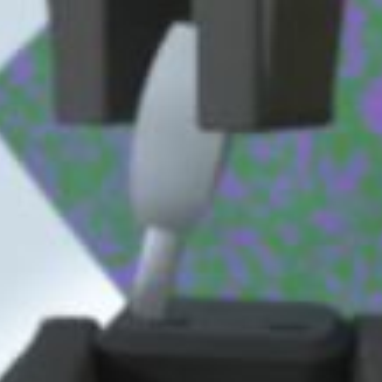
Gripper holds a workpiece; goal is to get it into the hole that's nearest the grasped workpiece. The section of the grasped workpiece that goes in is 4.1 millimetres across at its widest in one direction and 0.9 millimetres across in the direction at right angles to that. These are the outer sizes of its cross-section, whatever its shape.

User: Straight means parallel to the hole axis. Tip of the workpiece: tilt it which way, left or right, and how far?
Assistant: 12° to the right
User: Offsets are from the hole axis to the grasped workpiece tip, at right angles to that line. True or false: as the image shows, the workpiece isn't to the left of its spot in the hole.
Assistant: False
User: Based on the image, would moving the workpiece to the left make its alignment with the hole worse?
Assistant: Yes
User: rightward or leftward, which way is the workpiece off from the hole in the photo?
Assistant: leftward
